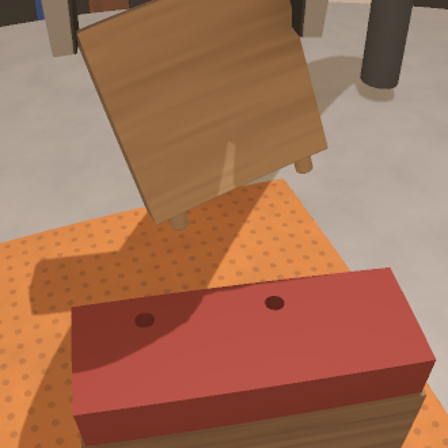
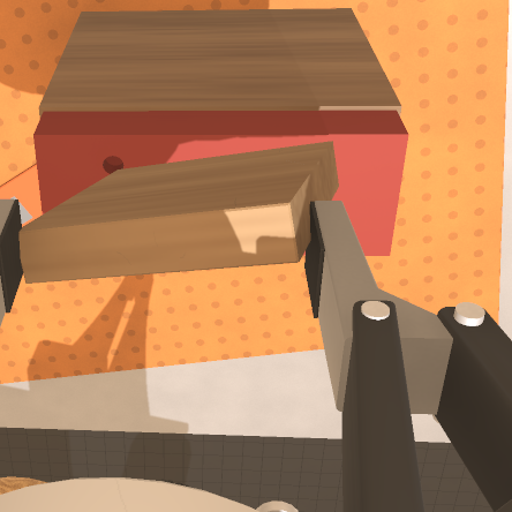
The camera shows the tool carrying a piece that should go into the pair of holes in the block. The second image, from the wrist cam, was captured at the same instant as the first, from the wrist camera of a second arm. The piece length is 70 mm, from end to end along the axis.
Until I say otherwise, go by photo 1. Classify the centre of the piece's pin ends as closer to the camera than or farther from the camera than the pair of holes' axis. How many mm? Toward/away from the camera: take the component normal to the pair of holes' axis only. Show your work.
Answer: Photo 1: leading end at (244, 197), pair of holes at (210, 311)
Photo 2: leading end at (229, 171), pair of holes at (182, 165)
Let g be the gap along the axis, d the offset away from photo 1's camera, and s the offset to the right in photo 1
s ≈ 11.2 mm
In photo 1 it looks 36.9 mm out along the axis: 0.67 g + 0.74 d - 0.03 s = 36.9
In photo 2 it looks 1.0 mm out along the axis: 0.45 g - 0.88 d + 0.11 s = 1.0
Solving: g = 35.3 mm, d = 18.3 mm
So: 18.3 mm farther
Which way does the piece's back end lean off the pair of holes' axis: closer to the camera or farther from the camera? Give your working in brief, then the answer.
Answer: If it were straight, the piece would be seen about 54° from end-on
It's seen about 65° from end-on
Its back end leans 65 - 54 = 11° farther from the camera, so its leading end points closer to the camera
So: farther
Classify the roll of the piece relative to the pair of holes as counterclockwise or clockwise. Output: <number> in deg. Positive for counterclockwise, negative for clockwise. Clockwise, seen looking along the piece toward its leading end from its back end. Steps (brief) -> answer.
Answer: Across its leading end, its midline runs from (172, 230) to (312, 167)
Matched to the pair of holes, that would run from (170, 223) to (318, 172)
So it's rolled about 13° counterclockwise
So: 13
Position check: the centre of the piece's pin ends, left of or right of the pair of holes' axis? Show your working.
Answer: Leading end at (244, 197), pair of holes at (210, 311)
Gap along the axis ≈ 35.3 mm
Pushed straight in, it lands at (241, 274)
Its miss has a component of 31.4 px right
Scale that way ≈ 2.8 px/mm
Offset = 31.4 / 2.8 = 11.2 mm
So: right
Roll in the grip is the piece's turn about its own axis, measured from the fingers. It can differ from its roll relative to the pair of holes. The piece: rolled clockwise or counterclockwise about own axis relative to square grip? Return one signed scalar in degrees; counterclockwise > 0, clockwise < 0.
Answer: 11
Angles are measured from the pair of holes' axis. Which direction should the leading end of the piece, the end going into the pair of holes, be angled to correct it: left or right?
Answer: left
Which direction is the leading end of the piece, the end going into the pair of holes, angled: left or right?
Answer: right
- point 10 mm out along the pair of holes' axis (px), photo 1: (209, 291)
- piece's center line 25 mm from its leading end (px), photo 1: (221, 128)
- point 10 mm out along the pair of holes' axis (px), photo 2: (181, 179)
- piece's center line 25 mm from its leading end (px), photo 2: (205, 193)
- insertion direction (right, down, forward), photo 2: [0.07, -0.53, 0.84]
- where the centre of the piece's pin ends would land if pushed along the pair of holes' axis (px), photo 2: (227, 120)
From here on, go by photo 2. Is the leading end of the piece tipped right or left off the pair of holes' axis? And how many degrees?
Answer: 16° right
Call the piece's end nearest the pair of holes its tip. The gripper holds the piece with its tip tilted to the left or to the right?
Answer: The tip is tilted to the right.
